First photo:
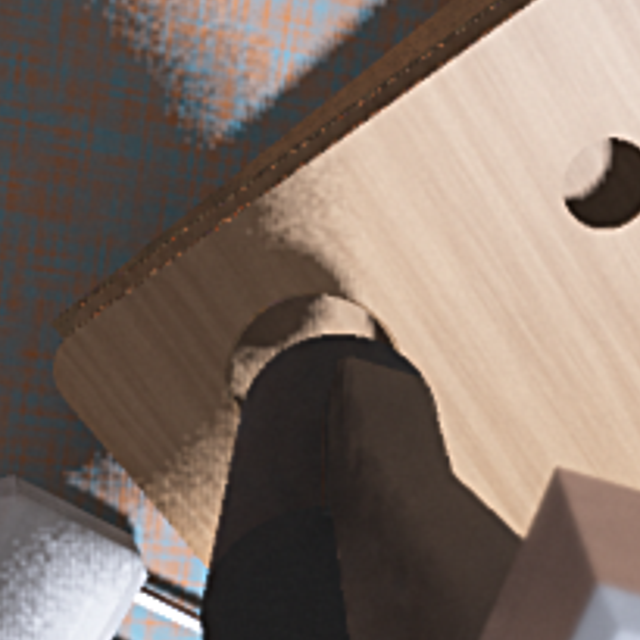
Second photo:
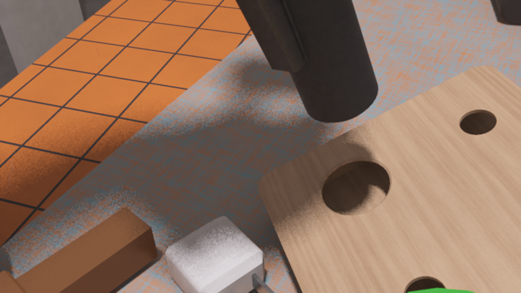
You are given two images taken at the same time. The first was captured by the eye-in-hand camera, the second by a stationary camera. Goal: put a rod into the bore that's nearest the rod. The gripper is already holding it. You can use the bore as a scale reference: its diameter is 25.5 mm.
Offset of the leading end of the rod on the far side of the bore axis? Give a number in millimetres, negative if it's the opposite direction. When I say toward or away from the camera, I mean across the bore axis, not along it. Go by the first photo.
-8

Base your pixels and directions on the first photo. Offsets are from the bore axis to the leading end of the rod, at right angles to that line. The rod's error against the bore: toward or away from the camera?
Toward
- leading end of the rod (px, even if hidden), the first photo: x=339, y=423
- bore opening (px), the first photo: x=314, y=378
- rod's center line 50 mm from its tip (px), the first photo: x=333, y=630
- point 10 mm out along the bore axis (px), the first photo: x=314, y=403
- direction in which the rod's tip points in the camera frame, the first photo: [0.03, -0.46, 0.89]
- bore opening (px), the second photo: x=354, y=185
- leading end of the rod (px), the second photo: x=342, y=100
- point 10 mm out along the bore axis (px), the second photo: x=347, y=167
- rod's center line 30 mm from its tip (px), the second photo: x=314, y=26
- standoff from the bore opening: 36 mm
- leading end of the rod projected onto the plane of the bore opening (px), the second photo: x=367, y=168
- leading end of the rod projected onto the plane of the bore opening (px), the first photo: x=338, y=330
